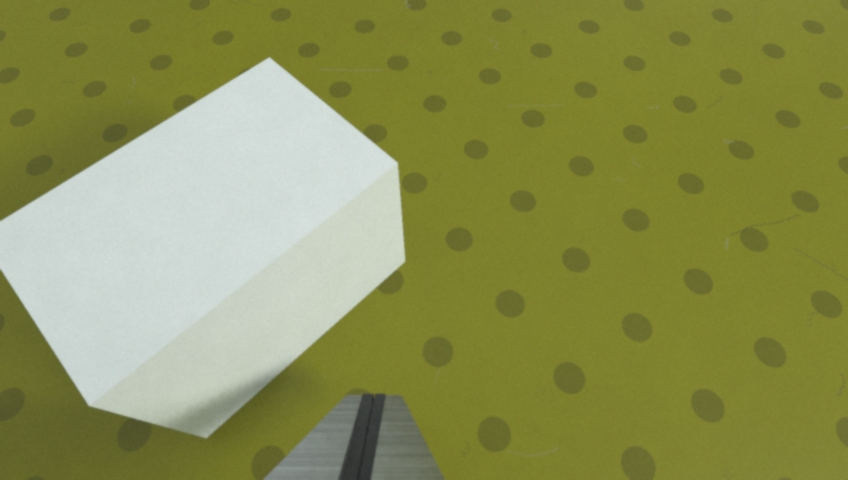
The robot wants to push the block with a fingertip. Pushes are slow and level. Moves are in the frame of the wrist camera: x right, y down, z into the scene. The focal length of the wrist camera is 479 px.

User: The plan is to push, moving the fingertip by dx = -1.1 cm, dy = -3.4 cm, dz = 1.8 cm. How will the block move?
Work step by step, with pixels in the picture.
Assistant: The push goes from (374, 404) to (338, 239).
In the picture, it goes mostly up.
The center of mass is at (237, 250). Projected to the push's height, it's at (247, 263).
The push's line passes right of the center of mass.
Pushing up, right of the center of mass, turns it counterclockwise.
Answer: It slides, and turns counterclockwise by about 20° (seen from above).

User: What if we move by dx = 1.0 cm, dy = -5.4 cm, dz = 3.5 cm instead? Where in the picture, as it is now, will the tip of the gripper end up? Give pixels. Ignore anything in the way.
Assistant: (424, 165)
